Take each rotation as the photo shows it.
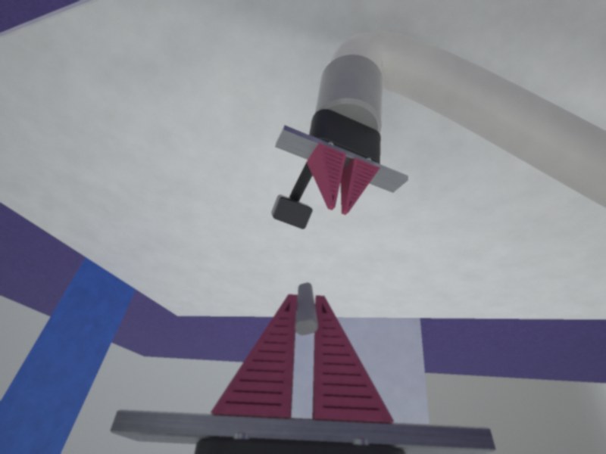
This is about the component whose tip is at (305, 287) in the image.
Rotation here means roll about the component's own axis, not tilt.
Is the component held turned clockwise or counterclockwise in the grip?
Counterclockwise
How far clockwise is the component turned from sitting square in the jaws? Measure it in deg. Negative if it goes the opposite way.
-16
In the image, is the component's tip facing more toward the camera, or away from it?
Away
